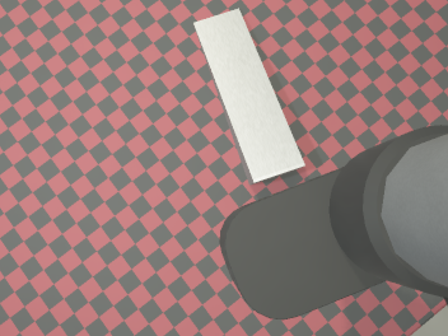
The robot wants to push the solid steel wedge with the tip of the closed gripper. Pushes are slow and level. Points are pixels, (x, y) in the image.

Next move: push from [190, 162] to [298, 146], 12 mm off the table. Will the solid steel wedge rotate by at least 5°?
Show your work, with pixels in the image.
In the image, it goes mostly right.
The center of mass is at [252, 113].
The push's line passes below the center of mass.
Pushing right, below the center of mass, turns it counterclockwise.
Answer: Yes.
